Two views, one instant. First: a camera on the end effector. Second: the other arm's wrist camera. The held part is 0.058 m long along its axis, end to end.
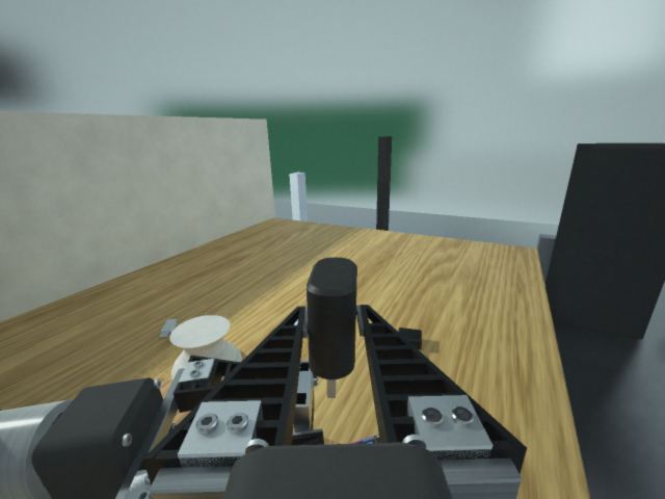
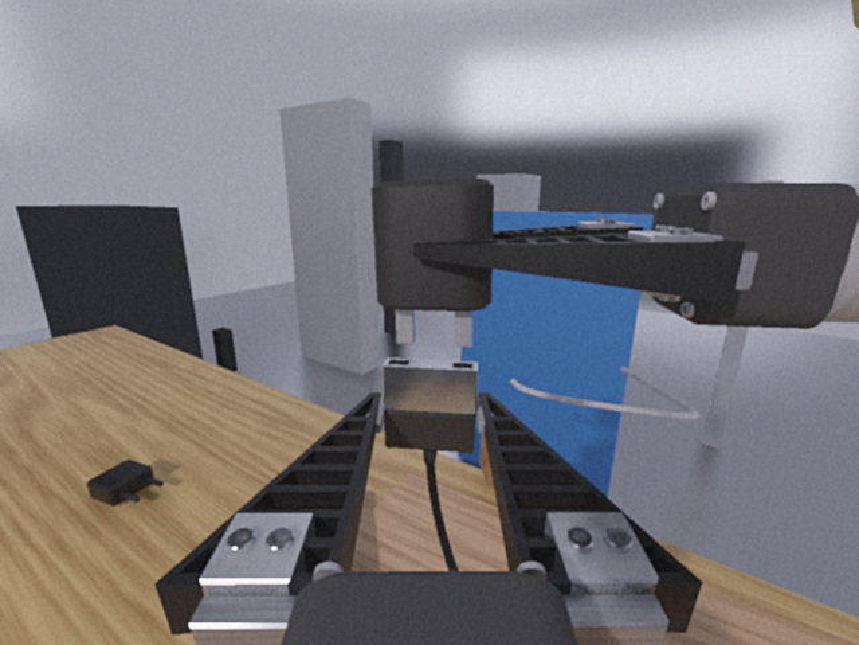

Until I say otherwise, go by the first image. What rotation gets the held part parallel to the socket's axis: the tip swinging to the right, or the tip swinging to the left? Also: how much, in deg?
1 degree right
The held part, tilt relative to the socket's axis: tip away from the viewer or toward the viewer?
toward
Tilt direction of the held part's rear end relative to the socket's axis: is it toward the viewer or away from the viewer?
away
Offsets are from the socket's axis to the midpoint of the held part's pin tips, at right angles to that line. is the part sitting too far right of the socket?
yes
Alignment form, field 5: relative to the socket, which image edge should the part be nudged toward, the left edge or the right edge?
Left edge
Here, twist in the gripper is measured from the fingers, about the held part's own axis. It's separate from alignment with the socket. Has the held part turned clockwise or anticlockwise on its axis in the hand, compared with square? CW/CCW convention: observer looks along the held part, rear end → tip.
clockwise
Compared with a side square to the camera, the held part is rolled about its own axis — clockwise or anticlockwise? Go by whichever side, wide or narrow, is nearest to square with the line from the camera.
clockwise
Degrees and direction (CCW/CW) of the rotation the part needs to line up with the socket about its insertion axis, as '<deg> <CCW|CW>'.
5 CCW
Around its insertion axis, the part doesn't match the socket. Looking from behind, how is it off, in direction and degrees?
Clockwise by 5°
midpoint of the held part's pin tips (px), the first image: (333, 377)
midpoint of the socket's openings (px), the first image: (303, 381)
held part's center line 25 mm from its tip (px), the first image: (333, 335)
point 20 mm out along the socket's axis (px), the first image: (300, 348)
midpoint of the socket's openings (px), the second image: (430, 364)
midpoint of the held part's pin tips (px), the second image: (434, 344)
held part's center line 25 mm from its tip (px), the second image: (433, 278)
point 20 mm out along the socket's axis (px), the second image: (431, 307)
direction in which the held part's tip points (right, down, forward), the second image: [0.02, 0.96, 0.27]
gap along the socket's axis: 1.7 mm
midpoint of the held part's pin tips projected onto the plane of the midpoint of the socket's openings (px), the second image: (434, 348)
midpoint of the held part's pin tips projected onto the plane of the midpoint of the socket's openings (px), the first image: (333, 380)
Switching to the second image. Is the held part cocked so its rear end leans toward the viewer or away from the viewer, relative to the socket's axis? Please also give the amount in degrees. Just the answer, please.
1 degree away
